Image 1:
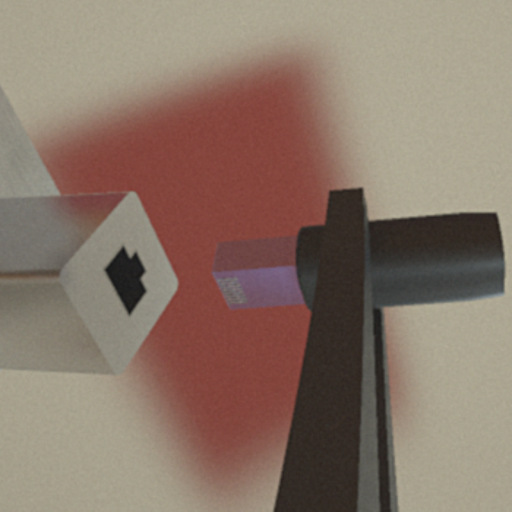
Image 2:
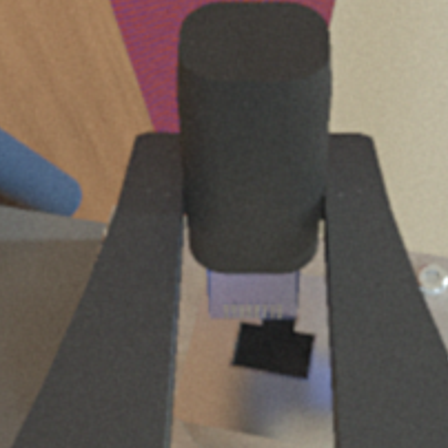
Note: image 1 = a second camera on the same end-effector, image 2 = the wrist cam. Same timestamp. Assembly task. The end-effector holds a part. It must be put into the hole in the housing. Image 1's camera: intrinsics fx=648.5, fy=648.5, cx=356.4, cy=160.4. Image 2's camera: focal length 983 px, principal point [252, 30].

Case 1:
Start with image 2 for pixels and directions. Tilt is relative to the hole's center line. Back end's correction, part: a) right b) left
b

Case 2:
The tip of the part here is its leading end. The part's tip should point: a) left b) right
b

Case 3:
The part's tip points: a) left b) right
a

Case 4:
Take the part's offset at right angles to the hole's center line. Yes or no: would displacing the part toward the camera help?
Yes

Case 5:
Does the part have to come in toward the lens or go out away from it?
in

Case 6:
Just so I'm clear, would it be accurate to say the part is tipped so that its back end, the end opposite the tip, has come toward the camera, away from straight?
No

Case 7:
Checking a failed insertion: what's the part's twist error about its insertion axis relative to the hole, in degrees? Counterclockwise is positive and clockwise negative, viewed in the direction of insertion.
13°

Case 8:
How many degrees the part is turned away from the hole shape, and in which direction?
13° counterclockwise

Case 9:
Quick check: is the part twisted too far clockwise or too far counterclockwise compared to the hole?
counterclockwise
